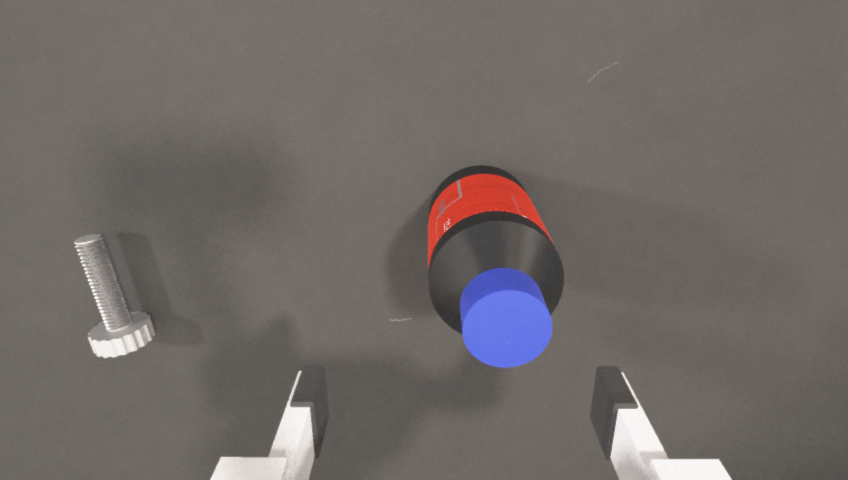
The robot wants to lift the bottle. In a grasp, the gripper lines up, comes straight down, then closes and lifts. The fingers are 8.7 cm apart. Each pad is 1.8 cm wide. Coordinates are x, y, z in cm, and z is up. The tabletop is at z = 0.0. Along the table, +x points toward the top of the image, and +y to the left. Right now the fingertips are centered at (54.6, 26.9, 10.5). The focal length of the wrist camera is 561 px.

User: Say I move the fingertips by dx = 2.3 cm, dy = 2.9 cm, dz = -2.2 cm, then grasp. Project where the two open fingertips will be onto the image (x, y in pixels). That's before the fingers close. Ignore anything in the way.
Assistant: (250, 297) and (499, 297)

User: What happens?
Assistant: A finger hits the bottle on the way in.

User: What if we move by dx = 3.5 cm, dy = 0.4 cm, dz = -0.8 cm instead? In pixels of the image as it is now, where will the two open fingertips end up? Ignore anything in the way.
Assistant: (310, 285) and (584, 285)

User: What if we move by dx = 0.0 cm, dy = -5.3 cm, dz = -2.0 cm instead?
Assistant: (484, 358) and (726, 359)
